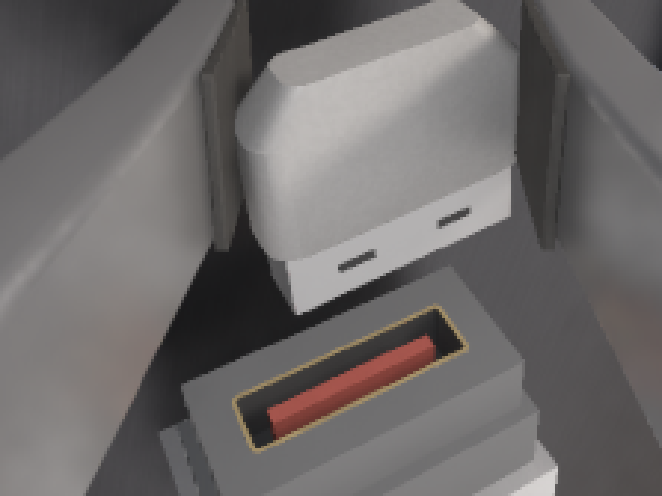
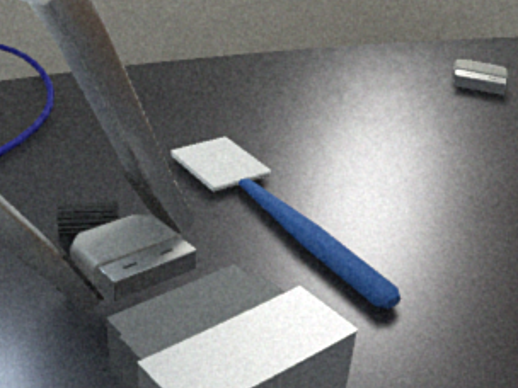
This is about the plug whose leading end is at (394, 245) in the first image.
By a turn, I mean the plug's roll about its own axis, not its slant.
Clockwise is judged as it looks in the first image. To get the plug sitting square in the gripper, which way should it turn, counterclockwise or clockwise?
Clockwise
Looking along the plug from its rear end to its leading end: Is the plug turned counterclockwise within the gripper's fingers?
Yes
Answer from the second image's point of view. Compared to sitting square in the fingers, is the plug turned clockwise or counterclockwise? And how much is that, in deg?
Clockwise, 29°
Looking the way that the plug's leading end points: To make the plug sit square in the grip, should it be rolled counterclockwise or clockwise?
Clockwise
